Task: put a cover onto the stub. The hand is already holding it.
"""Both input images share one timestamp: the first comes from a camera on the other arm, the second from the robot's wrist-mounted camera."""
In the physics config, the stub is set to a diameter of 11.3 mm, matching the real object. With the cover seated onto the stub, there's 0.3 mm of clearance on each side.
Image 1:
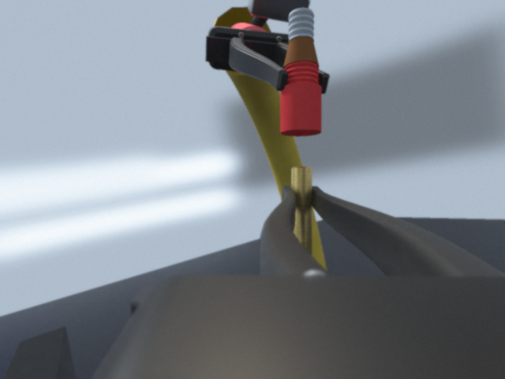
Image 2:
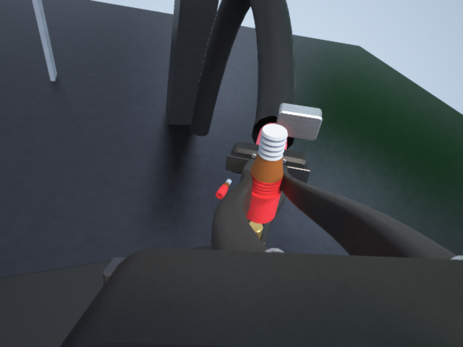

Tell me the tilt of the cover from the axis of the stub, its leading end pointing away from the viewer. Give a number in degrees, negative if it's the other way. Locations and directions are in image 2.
0
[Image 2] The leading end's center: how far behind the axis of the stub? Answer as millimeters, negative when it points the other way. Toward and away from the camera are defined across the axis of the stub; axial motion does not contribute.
-2
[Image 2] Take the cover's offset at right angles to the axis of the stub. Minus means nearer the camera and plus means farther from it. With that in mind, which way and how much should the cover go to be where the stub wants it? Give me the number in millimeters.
+2 mm
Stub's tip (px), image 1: (301, 167)
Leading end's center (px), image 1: (300, 133)
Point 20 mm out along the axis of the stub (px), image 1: (301, 130)
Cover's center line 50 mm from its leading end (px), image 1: (301, 43)
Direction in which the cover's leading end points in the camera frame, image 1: [0.00, 1.00, 0.02]
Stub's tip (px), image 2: (255, 225)
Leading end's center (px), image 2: (259, 210)
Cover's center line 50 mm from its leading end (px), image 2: (270, 153)
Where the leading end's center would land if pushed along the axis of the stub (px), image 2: (255, 227)
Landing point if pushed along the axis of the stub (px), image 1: (300, 167)
